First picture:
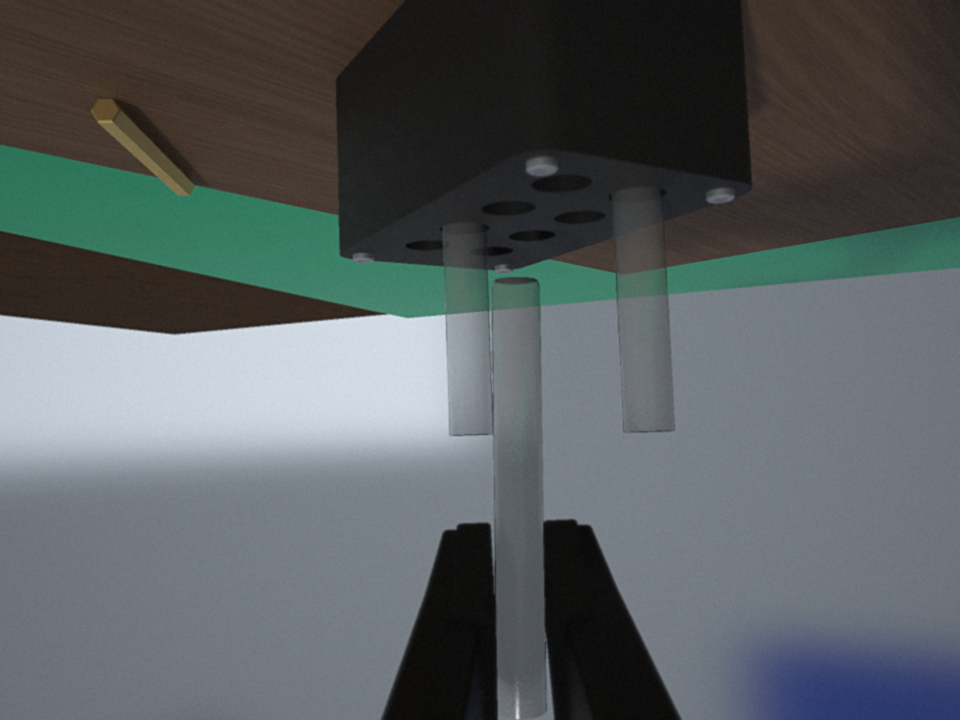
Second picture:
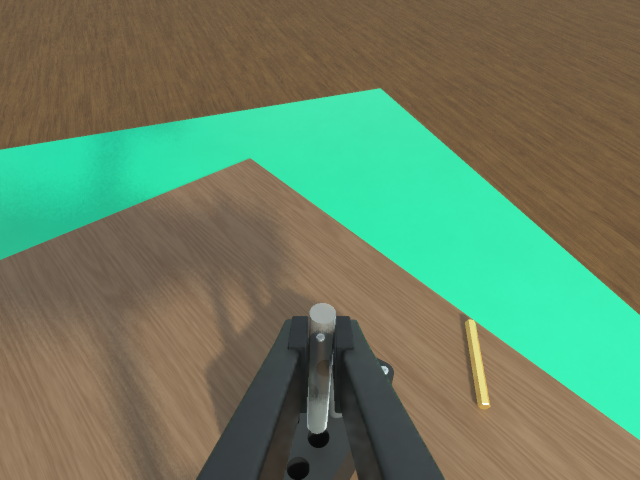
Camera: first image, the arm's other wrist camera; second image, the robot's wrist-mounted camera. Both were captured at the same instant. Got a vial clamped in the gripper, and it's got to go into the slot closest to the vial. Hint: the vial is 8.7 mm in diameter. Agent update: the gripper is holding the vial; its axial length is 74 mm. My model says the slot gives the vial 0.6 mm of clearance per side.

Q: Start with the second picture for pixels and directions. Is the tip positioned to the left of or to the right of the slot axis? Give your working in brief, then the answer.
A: Tip at (316, 424), slot at (318, 437)
Gap along the axis ≈ 13.4 mm
Pushed straight in, it lands at (316, 439)
Its miss has a component of 1.7 px left
Scale that way ≈ 2.23 px/mm
Offset = 1.7 / 2.23 = 0.8 mm
=> left

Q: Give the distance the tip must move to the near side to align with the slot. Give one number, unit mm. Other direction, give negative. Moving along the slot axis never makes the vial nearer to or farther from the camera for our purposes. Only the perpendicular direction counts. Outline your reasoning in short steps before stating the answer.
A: The second picture: tip at (316, 424), slot at (318, 437)
The first picture: tip at (515, 280), slot at (508, 208)
Let g be the gap along the axis, d the offset away from the second picture's camera, and s the offset to the right in the second picture
s ≈ -0.8 mm
In the second picture it looks 4.8 mm out along the axis: 0.44 g + 0.9 d = 4.8
In the first picture it looks 12.7 mm out along the axis: 0.97 g + 0.26 d = 12.7
Solving: g = 13.4 mm, d = -1.2 mm
=> -1.2

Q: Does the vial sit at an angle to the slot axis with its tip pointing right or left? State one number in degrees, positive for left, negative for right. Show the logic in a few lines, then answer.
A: Tip at (316, 424)
50 mm back along its center line: (320, 356)
If it were straight, that would be at (317, 356)
The difference has a component of 3.3 px right
At about 2.78 px/mm, that's 3.3 / 2.78 = 1.2 mm
Its rear end leans asin(1.2 / 50) = 1° that way, so its tip points left
=> 1
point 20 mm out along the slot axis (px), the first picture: (512, 318)
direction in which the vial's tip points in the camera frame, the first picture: [-0.01, -1.00, 0.07]
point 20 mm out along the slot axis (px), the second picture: (318, 414)
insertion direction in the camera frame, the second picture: [-0.01, 0.75, 0.66]
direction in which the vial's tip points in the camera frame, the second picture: [-0.03, 0.75, 0.66]
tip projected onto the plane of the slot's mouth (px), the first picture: (512, 206)

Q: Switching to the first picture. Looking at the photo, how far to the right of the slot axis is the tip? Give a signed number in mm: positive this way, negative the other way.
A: 0.8

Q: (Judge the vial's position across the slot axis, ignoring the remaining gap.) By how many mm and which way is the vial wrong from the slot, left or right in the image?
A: 0.8 mm right
